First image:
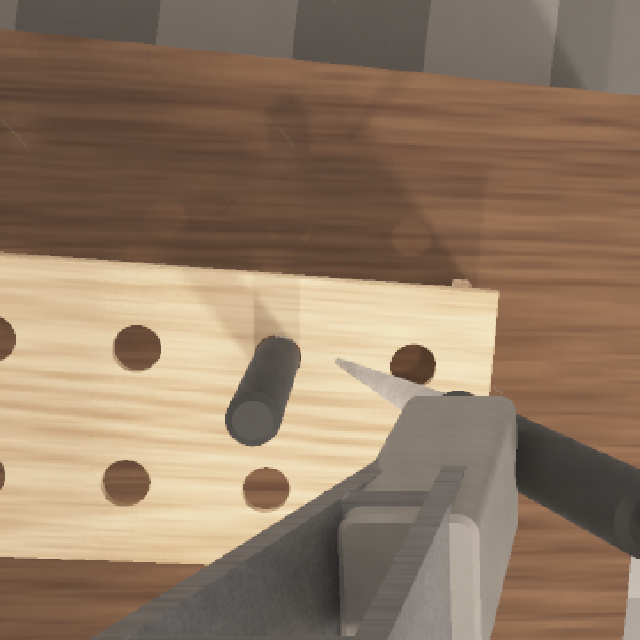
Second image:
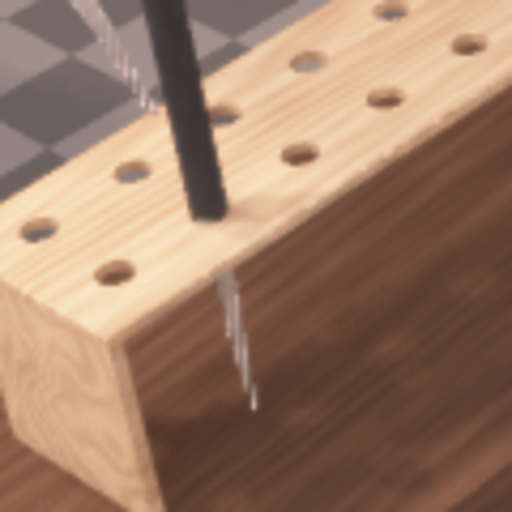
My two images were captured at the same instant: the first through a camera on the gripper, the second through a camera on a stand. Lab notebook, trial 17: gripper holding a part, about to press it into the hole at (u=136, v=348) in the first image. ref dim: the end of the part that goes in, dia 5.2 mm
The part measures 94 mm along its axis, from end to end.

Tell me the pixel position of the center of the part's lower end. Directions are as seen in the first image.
(338, 361)

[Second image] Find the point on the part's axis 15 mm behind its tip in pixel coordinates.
(118, 55)

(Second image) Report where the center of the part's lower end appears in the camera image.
(154, 112)

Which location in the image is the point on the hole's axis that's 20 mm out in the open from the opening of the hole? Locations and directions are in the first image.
(114, 370)

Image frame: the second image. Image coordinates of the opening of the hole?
(300, 153)

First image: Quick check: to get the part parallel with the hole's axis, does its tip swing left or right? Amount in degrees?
18.0° right

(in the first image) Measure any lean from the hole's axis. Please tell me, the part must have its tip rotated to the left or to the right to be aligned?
To the right.

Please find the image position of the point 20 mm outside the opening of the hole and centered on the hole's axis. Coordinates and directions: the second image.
(281, 61)

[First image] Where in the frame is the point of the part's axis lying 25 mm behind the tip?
(395, 390)

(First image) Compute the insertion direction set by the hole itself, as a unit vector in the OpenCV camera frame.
[-0.19, -0.07, 0.98]

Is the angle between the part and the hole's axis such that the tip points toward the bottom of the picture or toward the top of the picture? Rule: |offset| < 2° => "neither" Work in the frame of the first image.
neither

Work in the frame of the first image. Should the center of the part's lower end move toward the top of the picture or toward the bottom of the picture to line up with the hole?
Down

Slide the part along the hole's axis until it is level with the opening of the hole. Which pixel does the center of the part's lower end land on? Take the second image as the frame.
(185, 249)

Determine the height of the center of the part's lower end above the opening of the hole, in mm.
29.0

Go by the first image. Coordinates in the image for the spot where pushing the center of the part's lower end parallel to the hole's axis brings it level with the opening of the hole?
(342, 331)

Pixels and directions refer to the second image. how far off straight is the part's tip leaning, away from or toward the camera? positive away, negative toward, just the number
+11.9°

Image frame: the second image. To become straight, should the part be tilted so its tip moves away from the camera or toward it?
It should be tilted so its tip moves toward the camera.

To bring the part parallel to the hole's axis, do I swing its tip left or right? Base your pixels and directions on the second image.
Left

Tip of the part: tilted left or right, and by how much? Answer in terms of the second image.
Right by 13.6°
